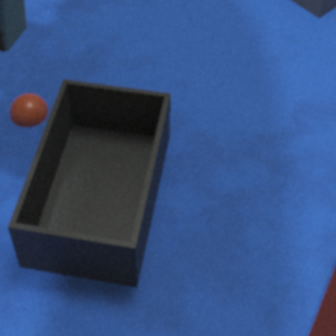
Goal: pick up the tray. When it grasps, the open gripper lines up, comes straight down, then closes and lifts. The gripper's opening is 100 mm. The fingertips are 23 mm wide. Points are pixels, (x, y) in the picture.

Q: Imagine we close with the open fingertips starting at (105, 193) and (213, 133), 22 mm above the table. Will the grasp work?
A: Yes
